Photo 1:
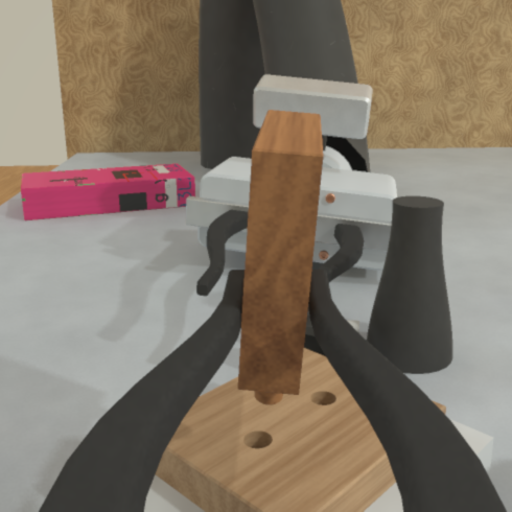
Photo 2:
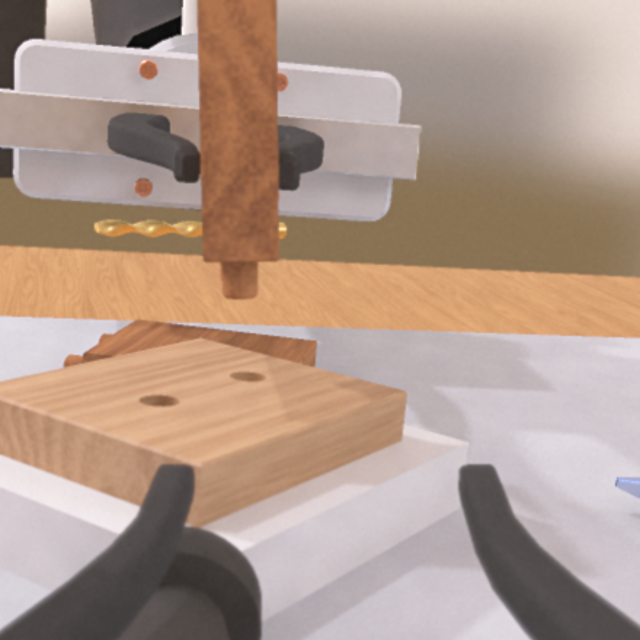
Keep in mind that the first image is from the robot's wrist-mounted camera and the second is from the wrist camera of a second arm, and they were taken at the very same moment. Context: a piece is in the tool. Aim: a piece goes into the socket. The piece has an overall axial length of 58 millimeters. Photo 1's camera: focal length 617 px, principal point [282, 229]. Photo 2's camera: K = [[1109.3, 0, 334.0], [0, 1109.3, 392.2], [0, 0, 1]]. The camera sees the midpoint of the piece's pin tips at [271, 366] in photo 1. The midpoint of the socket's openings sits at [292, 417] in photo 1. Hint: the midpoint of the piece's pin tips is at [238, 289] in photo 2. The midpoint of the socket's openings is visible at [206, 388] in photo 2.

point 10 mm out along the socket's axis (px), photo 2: [209, 335]
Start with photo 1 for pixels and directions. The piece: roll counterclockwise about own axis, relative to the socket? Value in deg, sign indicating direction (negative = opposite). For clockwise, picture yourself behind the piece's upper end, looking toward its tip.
40.0
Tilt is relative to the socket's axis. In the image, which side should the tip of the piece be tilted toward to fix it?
Right
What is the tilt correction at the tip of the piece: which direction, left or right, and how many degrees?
Right, 4.4°
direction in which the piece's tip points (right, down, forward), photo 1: [-0.08, 0.93, 0.35]
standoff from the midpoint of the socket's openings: 18 mm
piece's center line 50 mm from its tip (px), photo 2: [233, 5]
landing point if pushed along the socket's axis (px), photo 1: [272, 430]
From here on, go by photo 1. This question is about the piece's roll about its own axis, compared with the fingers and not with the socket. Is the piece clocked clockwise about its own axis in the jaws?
yes
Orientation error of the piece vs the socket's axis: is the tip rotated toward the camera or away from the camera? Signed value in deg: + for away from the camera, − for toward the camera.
4.6
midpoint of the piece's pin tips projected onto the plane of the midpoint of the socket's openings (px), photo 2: [231, 381]
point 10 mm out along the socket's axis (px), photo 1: [292, 382]
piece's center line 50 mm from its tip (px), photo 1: [288, 164]
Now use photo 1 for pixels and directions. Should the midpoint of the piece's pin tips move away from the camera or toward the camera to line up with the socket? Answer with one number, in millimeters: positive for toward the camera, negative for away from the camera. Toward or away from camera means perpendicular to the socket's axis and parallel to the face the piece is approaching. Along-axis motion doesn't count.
-5
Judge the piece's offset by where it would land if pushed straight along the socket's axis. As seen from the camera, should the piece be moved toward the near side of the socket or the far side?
far
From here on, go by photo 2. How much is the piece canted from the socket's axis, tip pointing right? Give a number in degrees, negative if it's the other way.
4.7
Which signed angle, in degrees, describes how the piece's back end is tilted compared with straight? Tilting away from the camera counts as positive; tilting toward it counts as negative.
+4.3°
